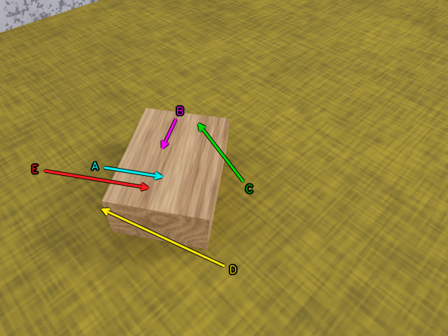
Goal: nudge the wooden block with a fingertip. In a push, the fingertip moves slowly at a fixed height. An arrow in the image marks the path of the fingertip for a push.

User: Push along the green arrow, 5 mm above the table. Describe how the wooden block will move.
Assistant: It slides, and turns counterclockwise by about 25° (seen from above).
